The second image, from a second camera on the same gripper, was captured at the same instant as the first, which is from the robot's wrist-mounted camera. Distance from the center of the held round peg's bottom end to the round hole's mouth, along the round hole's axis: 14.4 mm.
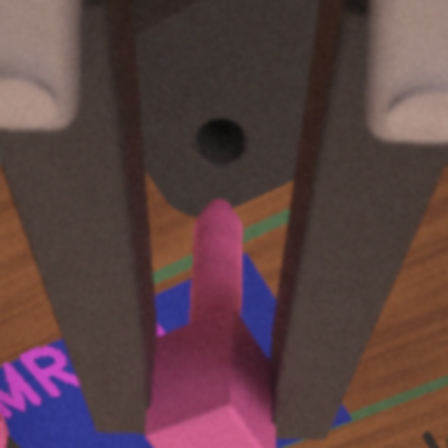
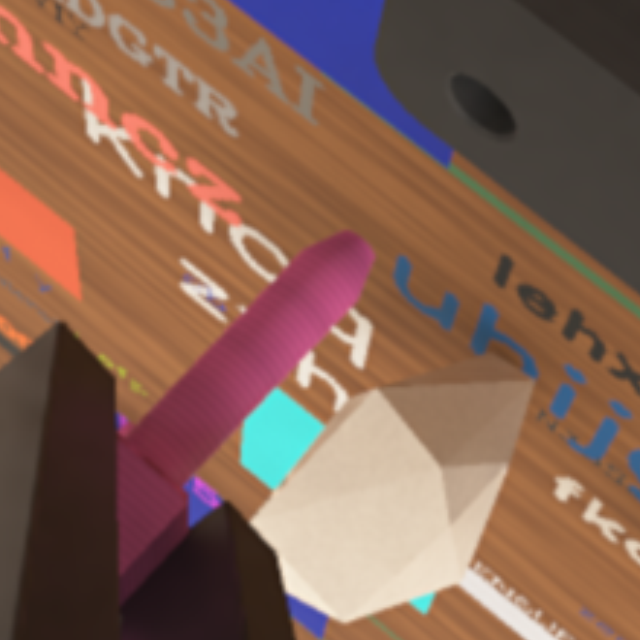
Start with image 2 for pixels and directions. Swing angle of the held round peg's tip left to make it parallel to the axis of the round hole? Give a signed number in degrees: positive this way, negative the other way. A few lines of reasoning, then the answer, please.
Tip at (359, 244)
20 mm back along its center line: (170, 443)
If it were straight, that would be at (175, 444)
The difference has a component of 4.0 px left
At about 14.43 px/mm, that's 4.0 / 14.43 = 0.3 mm
Its tail end leans asin(0.3 / 20) = 1° that way, so its tip points right
So: 1
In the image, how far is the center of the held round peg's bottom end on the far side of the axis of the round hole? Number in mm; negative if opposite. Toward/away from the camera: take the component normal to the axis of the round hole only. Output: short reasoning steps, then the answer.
Image 2: tip at (359, 244), round hole at (480, 108)
Image 1: tip at (218, 211), round hole at (220, 143)
Let g be the gap along the axis, d the offset away from image 2's camera, and s the offset to the right in image 2
s ≈ 0.2 mm
In image 2 it looks 12.8 mm out along the axis: 0.9 g + 0.43 d = 12.8
In image 1 it looks 7.0 mm out along the axis: 0.52 g + 0.81 d - 0.27 s = 7.0
Solving: g = 14.5 mm, d = -0.6 mm
So: -0.6
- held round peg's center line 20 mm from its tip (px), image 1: (214, 332)
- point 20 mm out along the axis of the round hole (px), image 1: (217, 245)
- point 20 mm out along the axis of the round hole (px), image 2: (304, 298)
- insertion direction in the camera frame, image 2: [0.65, -0.71, 0.25]
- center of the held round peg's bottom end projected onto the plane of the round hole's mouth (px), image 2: (484, 107)
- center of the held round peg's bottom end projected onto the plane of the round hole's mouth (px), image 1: (221, 138)
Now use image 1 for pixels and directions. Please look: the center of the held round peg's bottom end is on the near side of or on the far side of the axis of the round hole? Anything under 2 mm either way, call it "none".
none
